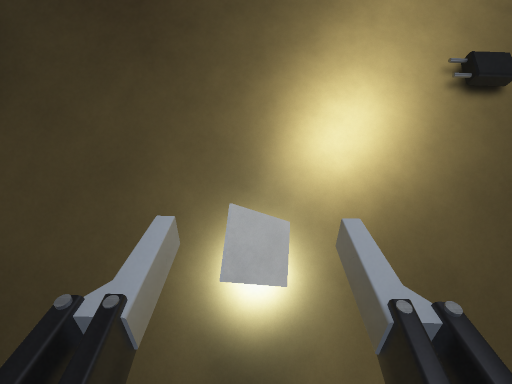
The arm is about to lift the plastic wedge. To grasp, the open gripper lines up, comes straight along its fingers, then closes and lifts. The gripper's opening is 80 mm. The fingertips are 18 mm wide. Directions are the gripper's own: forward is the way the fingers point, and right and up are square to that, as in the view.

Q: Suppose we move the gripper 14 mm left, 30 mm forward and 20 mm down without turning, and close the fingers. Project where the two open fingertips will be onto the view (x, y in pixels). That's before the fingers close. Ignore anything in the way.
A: (174, 224) and (298, 226)

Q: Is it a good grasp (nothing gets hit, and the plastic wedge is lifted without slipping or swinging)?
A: No
